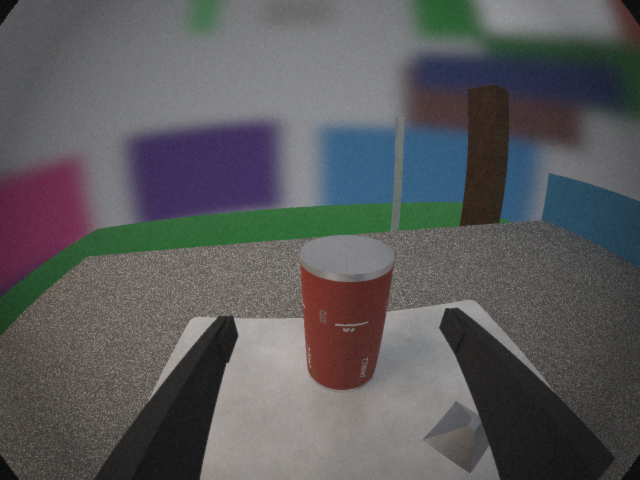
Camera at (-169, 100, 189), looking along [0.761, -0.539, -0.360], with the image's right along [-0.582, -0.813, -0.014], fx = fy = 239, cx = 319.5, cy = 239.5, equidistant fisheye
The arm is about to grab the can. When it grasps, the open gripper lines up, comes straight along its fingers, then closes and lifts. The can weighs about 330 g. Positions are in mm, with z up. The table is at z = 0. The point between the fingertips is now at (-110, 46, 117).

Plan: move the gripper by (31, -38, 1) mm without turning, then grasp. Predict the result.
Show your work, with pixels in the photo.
Open fingertips: (278, 275) and (429, 270)
Their height above the table: 118 mm
Way in: clear.
The fingers overlap it by 8 mm from their tips.
They meet a corner or a slope.
That's too steep for friction to hold.
Answer: It slips out as the fingers close.
